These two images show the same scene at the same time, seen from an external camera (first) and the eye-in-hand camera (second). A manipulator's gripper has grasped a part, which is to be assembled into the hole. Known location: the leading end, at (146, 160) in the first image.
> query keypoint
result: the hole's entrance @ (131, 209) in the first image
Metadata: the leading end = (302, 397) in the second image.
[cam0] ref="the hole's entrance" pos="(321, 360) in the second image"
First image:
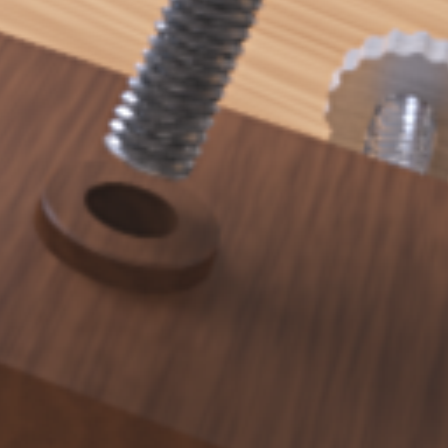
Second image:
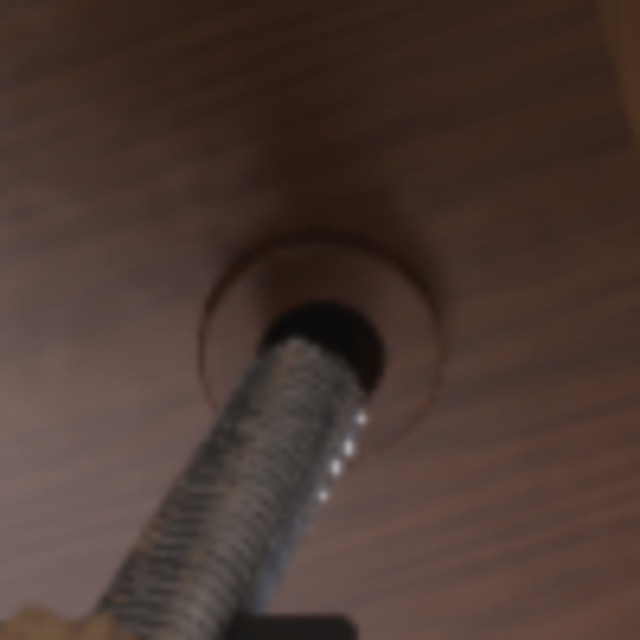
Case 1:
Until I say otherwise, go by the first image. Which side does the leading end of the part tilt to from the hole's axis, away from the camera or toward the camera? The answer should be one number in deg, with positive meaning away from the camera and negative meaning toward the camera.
-13
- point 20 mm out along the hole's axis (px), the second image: (328, 479)
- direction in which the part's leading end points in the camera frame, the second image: [0.34, -0.44, 0.83]
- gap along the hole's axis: 5.4 mm
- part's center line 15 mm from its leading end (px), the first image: (199, 36)
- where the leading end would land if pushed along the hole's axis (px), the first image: (134, 202)
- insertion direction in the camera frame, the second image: [0.09, -0.46, 0.88]
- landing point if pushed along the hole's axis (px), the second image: (301, 367)
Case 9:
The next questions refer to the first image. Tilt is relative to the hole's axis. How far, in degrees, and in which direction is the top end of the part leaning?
6° to the right
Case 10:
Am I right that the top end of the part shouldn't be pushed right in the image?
Yes
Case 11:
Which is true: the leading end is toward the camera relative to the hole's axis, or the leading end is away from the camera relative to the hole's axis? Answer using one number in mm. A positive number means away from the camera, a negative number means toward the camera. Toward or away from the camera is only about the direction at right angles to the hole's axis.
1.7
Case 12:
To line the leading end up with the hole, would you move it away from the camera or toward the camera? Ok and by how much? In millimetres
toward, 1.7 mm
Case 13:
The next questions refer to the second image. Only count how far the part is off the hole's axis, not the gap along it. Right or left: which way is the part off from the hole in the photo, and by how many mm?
Left, 1.6 mm
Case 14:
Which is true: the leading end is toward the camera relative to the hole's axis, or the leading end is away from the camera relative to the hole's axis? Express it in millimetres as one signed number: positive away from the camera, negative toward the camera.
0.5
